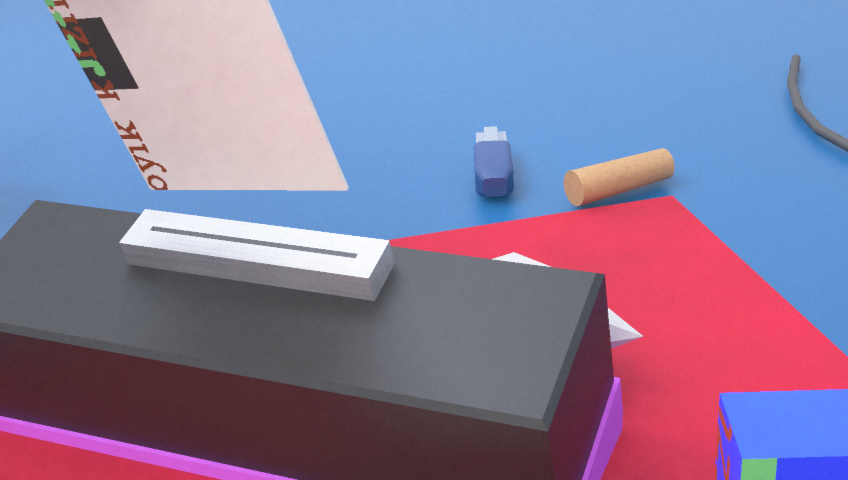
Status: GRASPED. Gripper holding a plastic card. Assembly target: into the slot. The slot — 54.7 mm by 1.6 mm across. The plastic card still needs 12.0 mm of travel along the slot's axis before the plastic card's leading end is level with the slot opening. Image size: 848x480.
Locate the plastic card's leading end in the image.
x=245, y=189
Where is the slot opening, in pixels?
x=250, y=241
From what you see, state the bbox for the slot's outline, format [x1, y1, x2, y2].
[152, 226, 355, 258]
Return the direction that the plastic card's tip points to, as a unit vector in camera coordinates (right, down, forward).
[0.29, 0.73, 0.61]
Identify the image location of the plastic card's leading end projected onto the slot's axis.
x=236, y=202
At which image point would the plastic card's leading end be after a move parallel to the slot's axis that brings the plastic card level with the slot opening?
x=258, y=228
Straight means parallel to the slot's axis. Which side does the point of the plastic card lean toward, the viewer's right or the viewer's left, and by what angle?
The viewer's right, 7°
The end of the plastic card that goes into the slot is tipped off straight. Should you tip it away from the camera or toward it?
away
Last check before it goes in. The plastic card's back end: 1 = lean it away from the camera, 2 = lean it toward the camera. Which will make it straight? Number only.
2
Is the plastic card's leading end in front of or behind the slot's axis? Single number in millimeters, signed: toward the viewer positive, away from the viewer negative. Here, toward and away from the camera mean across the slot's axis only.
-3.6
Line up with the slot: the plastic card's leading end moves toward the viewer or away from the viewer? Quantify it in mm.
Toward, 3.6 mm
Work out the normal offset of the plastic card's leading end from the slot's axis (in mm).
4.6 mm
